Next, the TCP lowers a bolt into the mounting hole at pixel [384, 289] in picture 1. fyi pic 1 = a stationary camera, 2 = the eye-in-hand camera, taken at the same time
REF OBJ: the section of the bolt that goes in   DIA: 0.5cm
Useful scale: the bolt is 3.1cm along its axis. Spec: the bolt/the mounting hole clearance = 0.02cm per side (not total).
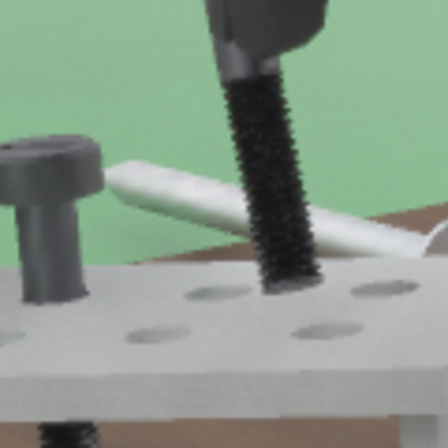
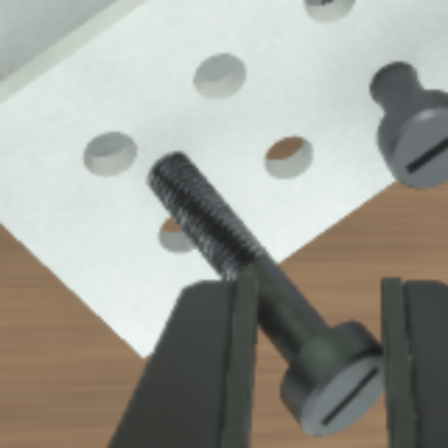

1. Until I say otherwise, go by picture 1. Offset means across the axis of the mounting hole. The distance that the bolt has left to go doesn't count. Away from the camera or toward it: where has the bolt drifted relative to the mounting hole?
Toward it
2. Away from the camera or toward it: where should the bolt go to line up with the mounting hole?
Away from it
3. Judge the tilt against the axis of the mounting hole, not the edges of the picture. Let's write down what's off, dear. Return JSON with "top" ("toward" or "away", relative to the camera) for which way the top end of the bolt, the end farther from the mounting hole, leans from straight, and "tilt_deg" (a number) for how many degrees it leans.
{"top": "away", "tilt_deg": 20}
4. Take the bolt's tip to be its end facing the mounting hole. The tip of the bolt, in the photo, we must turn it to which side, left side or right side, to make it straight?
left
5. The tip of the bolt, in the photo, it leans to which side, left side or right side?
right
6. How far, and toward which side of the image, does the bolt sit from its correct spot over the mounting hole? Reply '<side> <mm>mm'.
left 6.9mm
